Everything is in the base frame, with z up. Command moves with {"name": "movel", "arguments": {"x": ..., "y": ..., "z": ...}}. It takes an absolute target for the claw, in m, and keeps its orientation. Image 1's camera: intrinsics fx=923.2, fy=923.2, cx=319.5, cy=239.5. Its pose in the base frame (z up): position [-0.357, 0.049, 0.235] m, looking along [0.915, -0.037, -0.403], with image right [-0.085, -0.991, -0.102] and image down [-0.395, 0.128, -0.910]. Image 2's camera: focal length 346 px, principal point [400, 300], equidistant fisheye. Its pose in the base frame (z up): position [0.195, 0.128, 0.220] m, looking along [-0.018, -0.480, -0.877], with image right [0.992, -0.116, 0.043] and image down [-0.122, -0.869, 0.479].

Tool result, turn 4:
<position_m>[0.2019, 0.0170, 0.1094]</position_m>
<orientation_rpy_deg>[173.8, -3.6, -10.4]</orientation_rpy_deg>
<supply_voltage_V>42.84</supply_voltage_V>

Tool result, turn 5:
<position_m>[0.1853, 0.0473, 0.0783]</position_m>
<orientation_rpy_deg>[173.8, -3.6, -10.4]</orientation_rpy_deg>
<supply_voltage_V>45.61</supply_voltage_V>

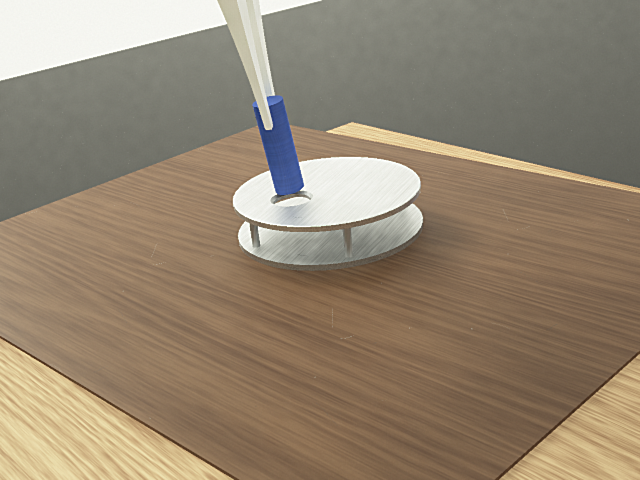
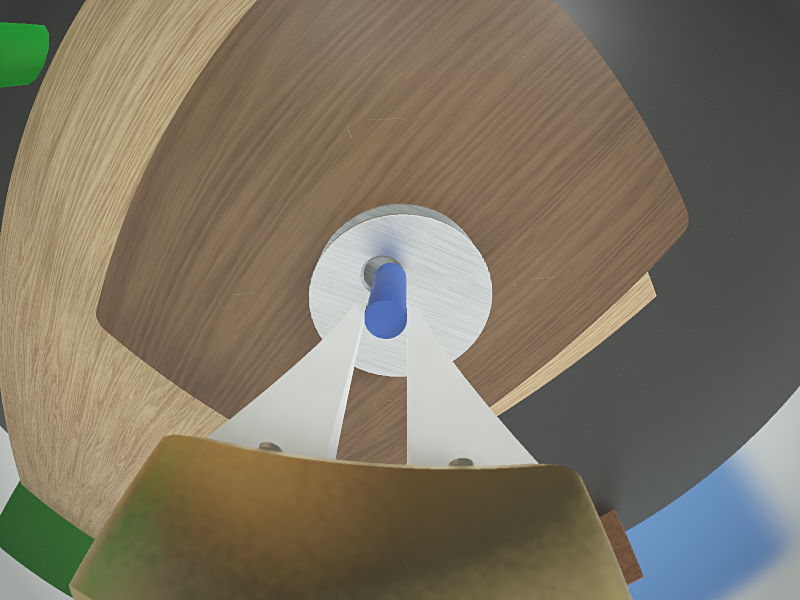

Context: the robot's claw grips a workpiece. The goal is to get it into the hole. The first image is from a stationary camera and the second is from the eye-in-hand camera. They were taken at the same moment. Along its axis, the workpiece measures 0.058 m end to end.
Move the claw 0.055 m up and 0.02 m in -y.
{"name": "movel", "arguments": {"x": 0.1853, "y": 0.0273, "z": 0.1333}}
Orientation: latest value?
[173.8, -3.6, -10.4]
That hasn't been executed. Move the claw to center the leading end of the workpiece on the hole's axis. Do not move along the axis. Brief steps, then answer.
Now at [0.1853, 0.0473, 0.0783]
Move by [-0.0050, -0.0003, 0.0000]
x: 0.1853 - 0.0050 = 0.1803
y: 0.0473 - 0.0003 = 0.0470
z: 0.0783 + 0.0000 = 0.0783
Answer: {"name": "movel", "arguments": {"x": 0.1803, "y": 0.0470, "z": 0.0783}}
